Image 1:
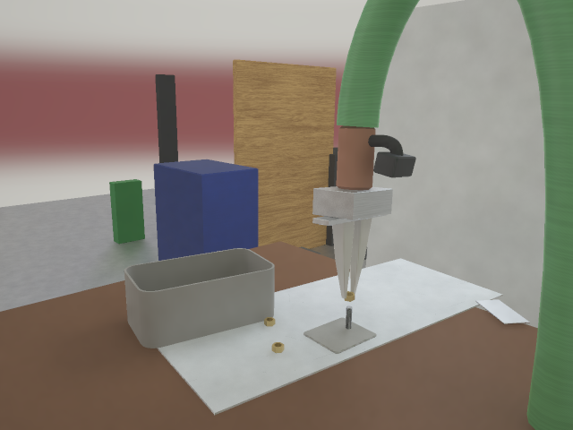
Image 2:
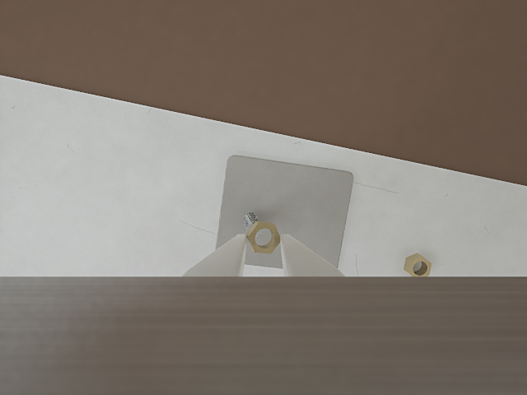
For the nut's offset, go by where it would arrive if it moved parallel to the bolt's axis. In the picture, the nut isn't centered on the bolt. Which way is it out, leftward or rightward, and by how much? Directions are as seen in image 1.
Leftward, 0.9 mm
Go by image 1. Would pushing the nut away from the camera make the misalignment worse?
No
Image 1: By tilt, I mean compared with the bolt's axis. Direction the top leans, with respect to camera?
Toward the camera.
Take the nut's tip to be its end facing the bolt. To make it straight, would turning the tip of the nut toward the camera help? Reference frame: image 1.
Yes
